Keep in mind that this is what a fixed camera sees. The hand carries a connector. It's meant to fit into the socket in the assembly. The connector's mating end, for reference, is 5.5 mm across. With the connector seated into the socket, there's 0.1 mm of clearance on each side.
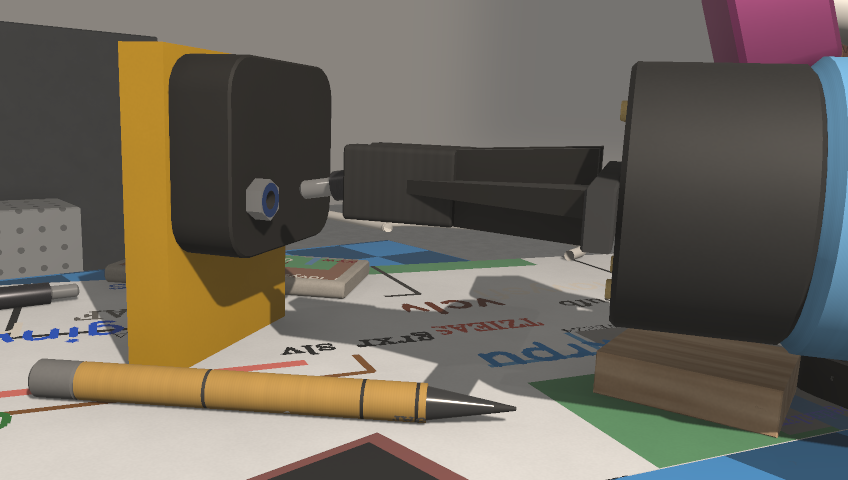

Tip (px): (302, 190)
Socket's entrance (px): (270, 200)
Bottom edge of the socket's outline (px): (270, 209)
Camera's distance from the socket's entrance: 22.3 cm
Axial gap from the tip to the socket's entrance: 0.89 cm
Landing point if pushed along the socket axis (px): (276, 188)

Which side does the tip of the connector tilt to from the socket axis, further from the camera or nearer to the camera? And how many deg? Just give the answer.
1.4° further

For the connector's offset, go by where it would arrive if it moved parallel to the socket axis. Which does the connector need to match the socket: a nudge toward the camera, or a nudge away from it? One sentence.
It needs a nudge toward the camera.

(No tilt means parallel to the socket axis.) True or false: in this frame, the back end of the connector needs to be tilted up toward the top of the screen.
False
